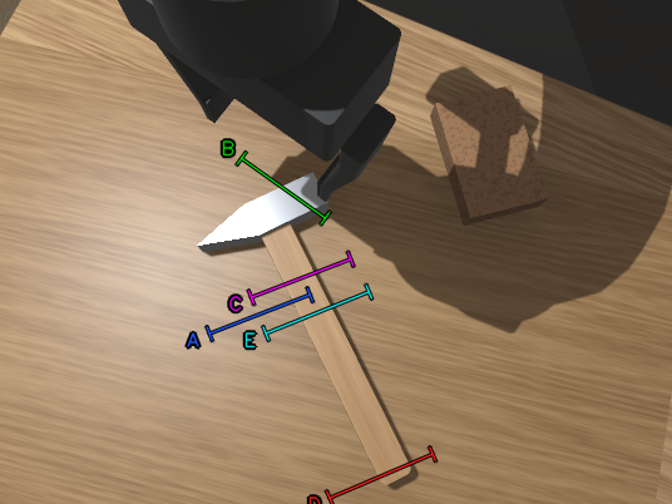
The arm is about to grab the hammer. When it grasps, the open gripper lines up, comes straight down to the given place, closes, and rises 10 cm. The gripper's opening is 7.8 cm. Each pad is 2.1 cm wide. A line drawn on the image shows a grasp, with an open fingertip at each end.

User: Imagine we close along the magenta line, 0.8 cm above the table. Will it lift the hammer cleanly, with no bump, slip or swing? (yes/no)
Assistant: yes
